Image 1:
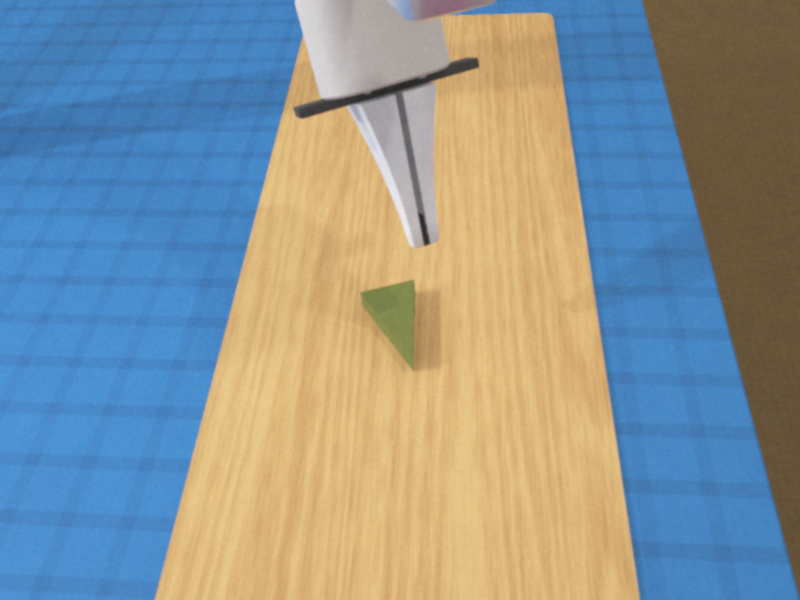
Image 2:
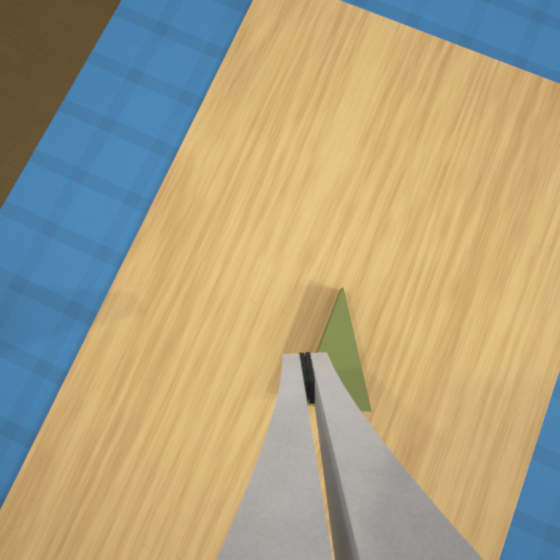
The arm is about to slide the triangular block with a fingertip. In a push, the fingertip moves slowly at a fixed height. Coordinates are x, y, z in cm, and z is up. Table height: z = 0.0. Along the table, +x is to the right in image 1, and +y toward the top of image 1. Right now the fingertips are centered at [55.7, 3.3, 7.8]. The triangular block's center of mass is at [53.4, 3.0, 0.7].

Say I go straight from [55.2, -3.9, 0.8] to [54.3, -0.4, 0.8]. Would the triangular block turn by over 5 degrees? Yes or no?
No
